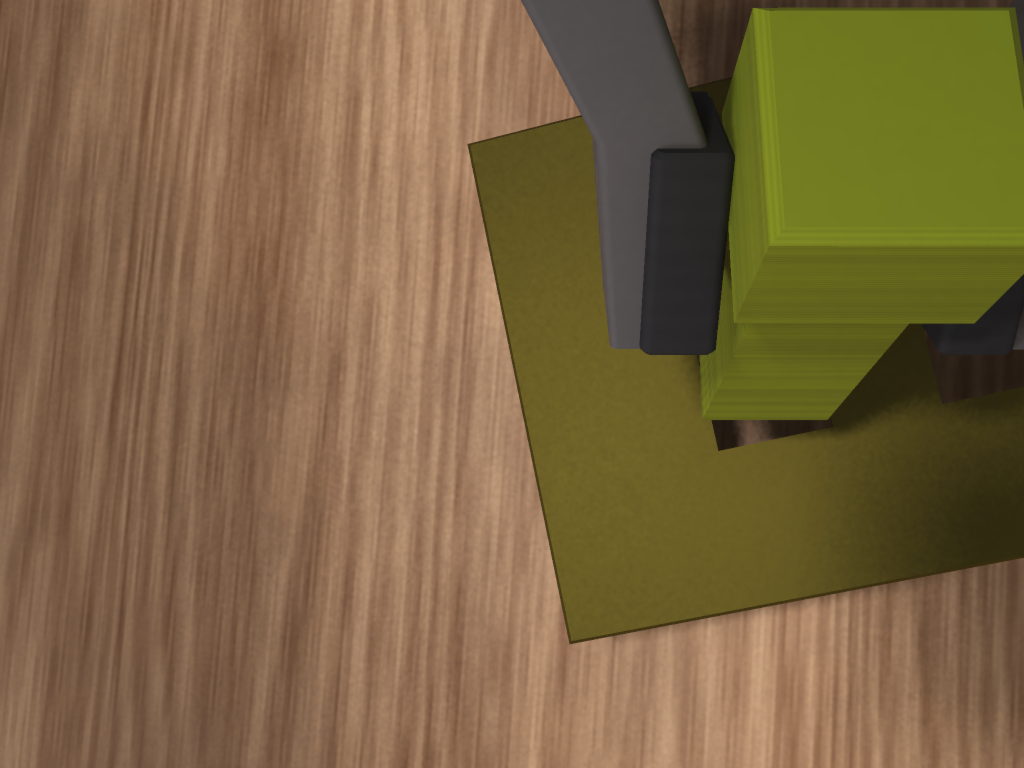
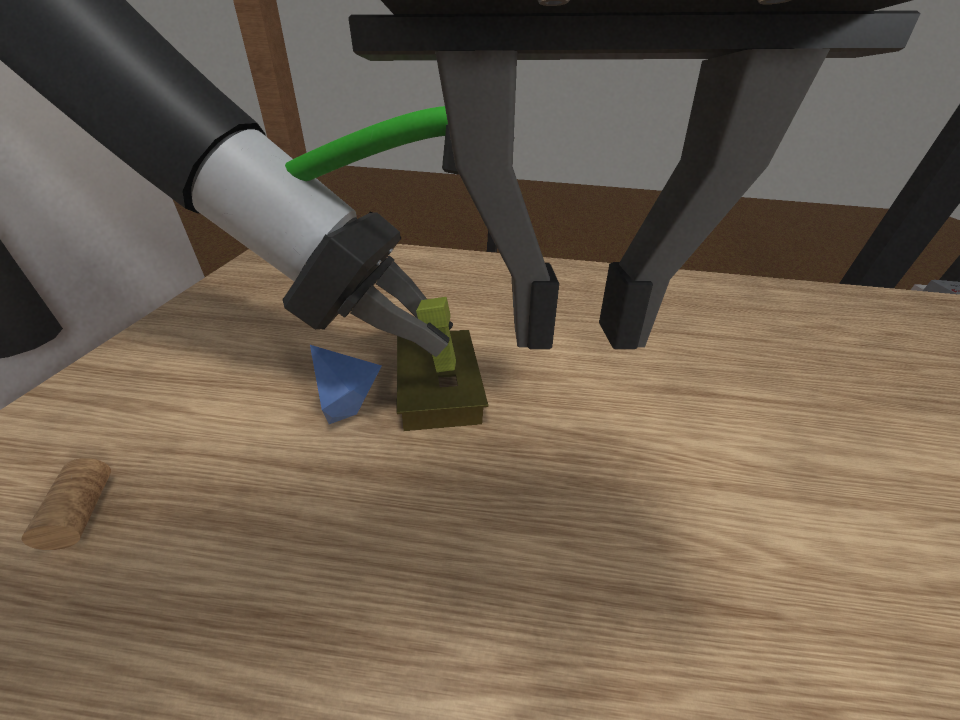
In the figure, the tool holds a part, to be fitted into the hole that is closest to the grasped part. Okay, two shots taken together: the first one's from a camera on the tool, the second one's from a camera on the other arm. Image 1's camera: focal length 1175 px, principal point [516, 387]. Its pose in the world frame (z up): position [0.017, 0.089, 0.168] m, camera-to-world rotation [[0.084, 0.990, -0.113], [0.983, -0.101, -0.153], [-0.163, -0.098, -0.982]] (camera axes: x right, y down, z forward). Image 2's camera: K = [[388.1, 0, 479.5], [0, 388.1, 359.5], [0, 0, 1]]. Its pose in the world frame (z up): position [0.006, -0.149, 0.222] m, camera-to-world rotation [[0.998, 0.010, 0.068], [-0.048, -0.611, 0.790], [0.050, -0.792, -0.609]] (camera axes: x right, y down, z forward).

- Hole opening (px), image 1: [762, 383]
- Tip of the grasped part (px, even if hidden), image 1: [760, 362]
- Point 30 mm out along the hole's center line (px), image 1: [774, 354]
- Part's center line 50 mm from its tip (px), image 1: [879, 152]
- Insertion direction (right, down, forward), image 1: [0.16, 0.10, 0.98]
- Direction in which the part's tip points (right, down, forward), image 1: [0.01, 0.31, 0.95]
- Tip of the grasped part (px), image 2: [446, 367]
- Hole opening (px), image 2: [447, 380]
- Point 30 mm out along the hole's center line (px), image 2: [447, 351]
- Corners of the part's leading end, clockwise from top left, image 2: [439, 364], [455, 362], [454, 370], [437, 372]
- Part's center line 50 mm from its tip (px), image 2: [433, 309]
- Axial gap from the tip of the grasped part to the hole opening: 15 mm
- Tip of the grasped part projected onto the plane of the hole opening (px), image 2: [446, 381]
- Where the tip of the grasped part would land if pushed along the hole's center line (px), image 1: [755, 376]
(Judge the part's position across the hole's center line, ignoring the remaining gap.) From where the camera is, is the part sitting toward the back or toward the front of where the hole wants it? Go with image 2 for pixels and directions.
front
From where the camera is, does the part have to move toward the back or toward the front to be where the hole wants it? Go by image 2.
back
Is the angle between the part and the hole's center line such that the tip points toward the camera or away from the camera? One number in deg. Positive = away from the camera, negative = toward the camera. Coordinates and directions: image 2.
-10
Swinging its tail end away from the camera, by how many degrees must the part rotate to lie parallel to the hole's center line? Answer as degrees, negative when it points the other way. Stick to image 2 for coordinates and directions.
-10
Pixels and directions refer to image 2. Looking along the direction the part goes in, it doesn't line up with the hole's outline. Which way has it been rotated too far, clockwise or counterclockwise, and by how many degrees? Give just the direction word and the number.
clockwise 11
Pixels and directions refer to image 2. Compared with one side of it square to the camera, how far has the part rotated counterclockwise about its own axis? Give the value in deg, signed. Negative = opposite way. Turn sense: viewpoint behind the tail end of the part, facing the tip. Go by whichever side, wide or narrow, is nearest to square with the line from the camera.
-13
